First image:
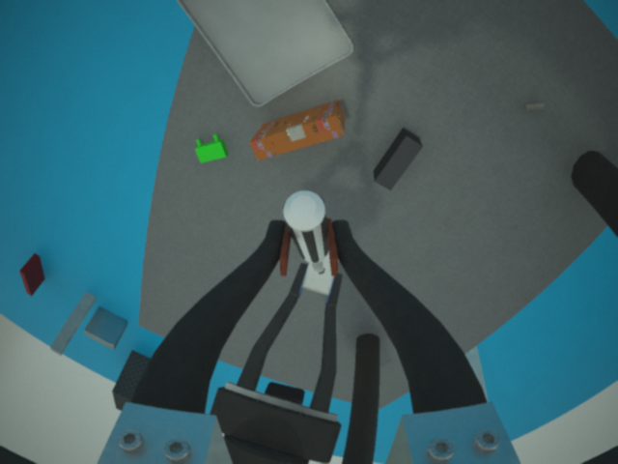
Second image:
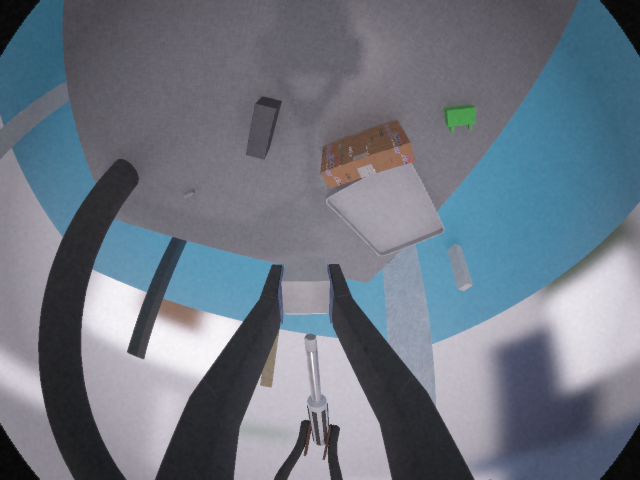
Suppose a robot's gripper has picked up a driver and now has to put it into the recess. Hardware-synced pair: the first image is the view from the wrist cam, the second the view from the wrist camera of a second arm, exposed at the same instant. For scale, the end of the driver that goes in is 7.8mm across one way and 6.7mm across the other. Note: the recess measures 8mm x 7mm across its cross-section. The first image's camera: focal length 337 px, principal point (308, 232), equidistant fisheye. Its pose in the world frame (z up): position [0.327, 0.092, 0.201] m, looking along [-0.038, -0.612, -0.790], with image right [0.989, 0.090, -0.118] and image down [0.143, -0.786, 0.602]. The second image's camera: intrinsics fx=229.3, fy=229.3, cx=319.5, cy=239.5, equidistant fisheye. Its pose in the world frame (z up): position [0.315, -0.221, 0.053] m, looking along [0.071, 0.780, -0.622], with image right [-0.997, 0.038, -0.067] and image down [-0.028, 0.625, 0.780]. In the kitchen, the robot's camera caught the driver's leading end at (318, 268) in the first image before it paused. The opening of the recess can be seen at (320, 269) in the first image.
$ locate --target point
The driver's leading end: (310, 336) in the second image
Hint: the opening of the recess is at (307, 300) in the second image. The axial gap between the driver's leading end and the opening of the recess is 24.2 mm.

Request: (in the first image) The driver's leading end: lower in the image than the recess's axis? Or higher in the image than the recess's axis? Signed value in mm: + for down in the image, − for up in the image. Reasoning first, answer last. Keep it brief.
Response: Leading end at (318, 268), recess at (320, 269)
Gap along the axis ≈ 24.2 mm
Pushed straight in, it lands at (317, 272)
Its miss has a component of 2.8 px down in the image
Scale that way ≈ 1.2 px/mm
Offset = 2.8 / 1.2 = 2.3 mm
Answer: 2.3
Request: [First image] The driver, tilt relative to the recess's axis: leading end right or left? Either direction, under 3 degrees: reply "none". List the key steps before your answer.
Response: Leading end at (318, 268)
50 mm back along its center line: (315, 255)
If it were straight, that would be at (321, 255)
The difference has a component of 5.5 px left
At about 1.65 px/mm, that's 5.5 / 1.65 = 3.3 mm
Its back end leans asin(3.3 / 50) = 4° that way, so its leading end points right
Answer: Right
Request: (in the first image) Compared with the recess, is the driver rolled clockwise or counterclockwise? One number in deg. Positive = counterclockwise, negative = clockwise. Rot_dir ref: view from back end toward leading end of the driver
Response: 17
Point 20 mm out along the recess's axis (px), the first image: (321, 266)
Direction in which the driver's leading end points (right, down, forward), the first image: [0.07, 0.26, 0.96]
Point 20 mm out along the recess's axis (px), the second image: (307, 328)
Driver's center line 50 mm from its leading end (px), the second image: (315, 388)
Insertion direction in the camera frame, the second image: [0.01, -0.97, -0.24]
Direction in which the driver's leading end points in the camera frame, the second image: [-0.05, -0.97, -0.22]
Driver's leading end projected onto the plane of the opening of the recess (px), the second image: (309, 302)
